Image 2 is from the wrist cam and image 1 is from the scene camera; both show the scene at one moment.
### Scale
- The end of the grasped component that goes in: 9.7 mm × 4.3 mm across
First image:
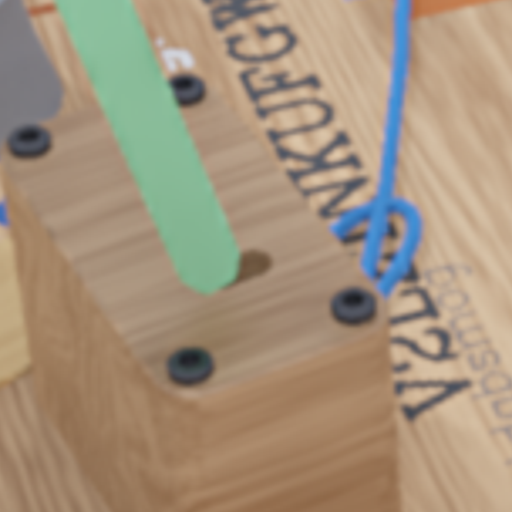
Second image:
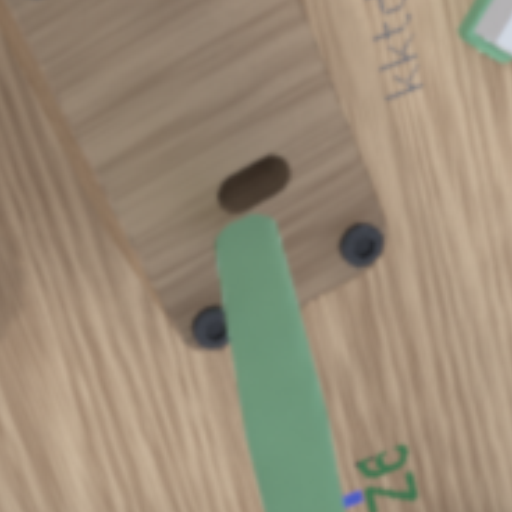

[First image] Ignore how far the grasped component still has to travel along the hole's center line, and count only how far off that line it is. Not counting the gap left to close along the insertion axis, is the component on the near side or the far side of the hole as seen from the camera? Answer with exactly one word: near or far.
near
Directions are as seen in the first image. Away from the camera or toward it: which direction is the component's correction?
Away from the camera.
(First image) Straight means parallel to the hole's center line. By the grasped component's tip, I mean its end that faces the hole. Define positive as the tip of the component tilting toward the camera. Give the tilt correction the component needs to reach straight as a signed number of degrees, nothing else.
2
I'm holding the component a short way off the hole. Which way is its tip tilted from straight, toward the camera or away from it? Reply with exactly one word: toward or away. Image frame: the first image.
away
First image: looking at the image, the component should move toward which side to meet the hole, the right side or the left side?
the right side
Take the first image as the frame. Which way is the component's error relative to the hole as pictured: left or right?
Left
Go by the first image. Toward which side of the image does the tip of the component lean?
Right
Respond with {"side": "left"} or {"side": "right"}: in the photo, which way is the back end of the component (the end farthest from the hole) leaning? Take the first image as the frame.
{"side": "left"}
